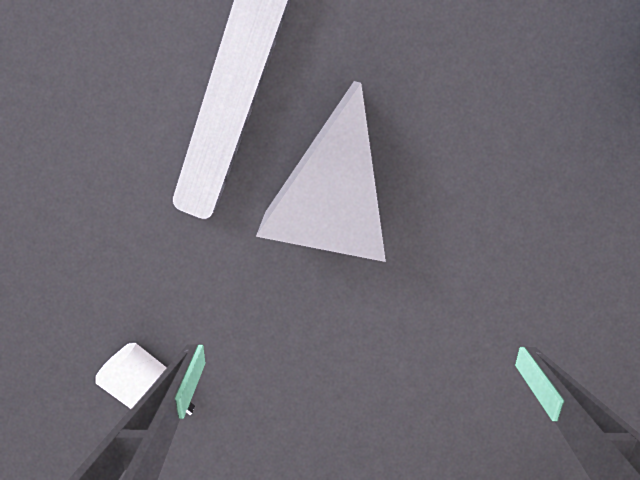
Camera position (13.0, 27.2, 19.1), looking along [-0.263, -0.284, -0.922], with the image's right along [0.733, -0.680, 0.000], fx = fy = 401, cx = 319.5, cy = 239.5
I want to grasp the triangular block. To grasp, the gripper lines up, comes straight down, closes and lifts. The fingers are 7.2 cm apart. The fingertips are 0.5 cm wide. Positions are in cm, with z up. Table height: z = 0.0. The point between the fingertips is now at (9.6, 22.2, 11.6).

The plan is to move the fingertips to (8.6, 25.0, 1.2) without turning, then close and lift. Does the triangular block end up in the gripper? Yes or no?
No
